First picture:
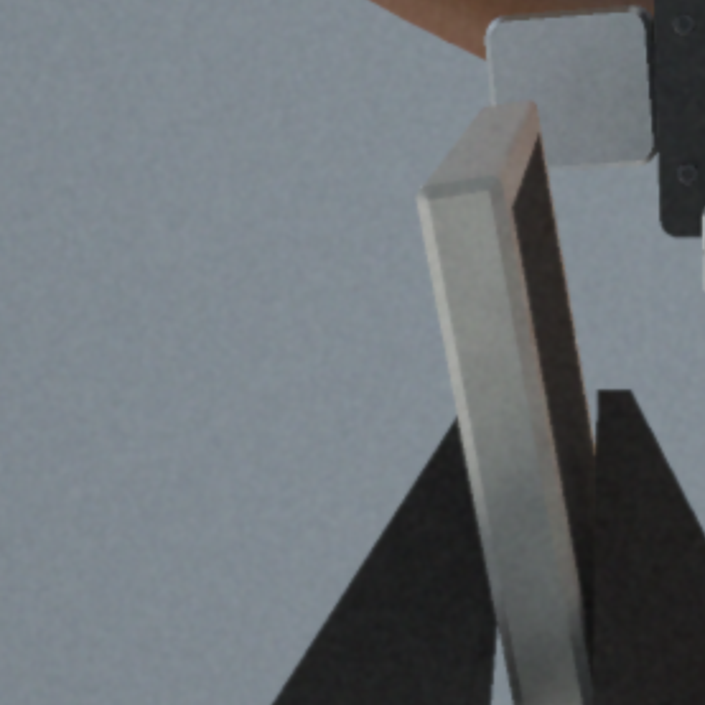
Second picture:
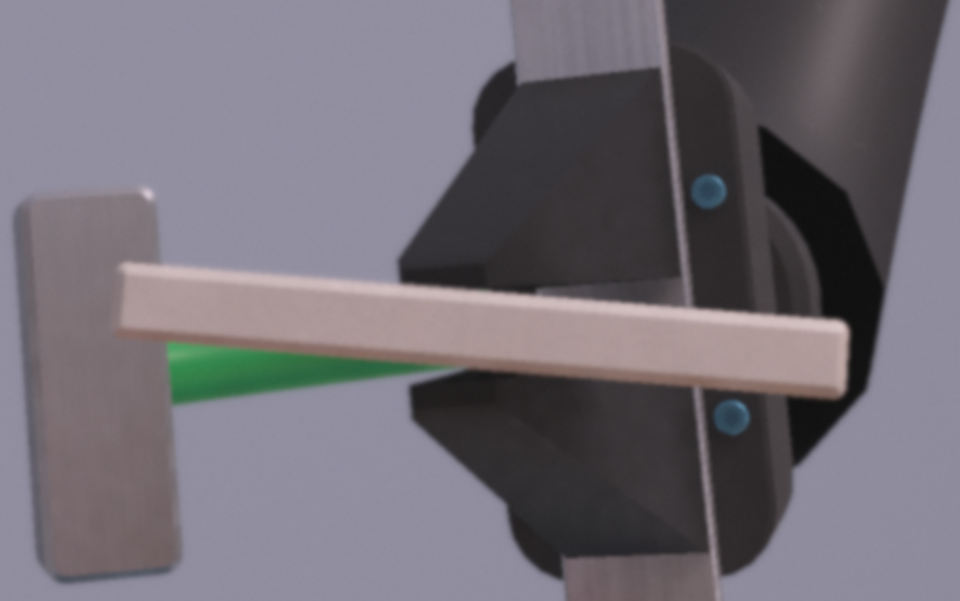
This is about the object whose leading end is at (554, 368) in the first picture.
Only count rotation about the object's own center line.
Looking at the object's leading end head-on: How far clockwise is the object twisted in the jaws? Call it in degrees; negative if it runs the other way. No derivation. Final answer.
+9

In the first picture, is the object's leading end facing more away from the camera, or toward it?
away

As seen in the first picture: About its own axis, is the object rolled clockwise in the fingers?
no

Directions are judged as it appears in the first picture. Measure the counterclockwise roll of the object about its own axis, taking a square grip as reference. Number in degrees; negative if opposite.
+9
